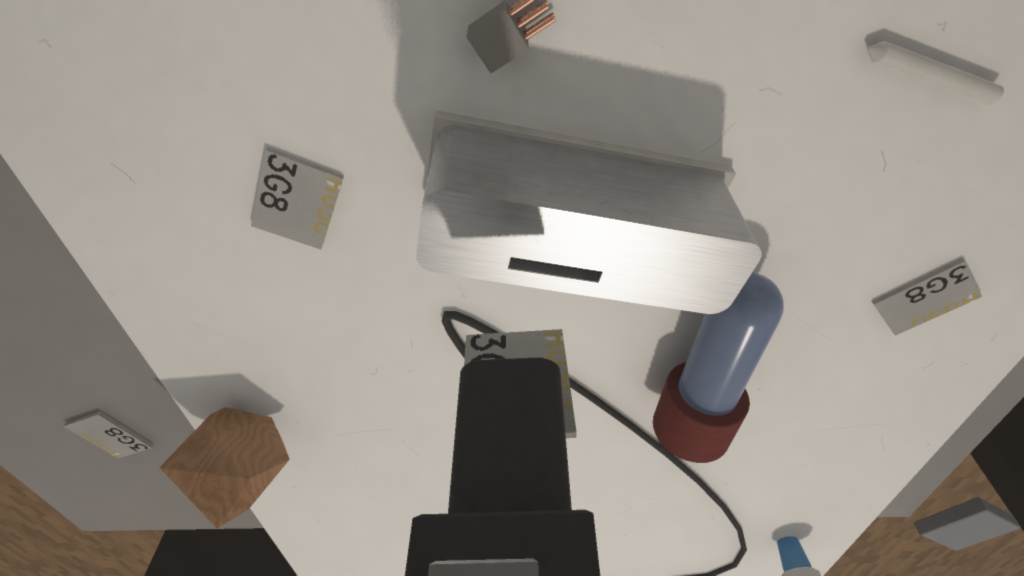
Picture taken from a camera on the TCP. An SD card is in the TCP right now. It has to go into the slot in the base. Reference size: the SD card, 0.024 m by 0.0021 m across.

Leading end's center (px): [514, 334]
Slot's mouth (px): [555, 270]
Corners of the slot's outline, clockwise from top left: [511, 257], [602, 272], [598, 282], [508, 268]
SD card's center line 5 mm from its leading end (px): [514, 348]
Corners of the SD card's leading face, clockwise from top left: [466, 334], [562, 328], [562, 334], [467, 340]
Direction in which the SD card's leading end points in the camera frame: [-0.02, -0.60, 0.80]
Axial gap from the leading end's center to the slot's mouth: 22.0 mm
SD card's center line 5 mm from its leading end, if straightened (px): [514, 349]
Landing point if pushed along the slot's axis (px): [514, 276]
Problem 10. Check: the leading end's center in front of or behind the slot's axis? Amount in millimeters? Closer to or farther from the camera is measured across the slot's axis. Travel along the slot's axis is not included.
Behind, 1.7 mm
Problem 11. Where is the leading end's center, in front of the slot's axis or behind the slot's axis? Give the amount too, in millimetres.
Behind, 1.7 mm
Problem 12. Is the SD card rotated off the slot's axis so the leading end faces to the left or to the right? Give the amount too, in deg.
Left, 1.5°
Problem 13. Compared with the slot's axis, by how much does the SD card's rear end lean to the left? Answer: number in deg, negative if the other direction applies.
-1.5
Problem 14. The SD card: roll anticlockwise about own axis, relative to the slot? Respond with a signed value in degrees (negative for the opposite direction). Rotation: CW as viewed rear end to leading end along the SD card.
15.0
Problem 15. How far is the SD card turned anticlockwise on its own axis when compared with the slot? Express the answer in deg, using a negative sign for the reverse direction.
15.0
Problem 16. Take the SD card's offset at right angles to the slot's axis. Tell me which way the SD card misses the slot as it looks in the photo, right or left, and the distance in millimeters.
Left, 11.6 millimeters
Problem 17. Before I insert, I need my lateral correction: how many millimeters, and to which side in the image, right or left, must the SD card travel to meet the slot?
11.6 mm, right
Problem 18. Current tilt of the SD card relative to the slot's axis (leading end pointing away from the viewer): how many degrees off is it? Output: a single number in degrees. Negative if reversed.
5.5
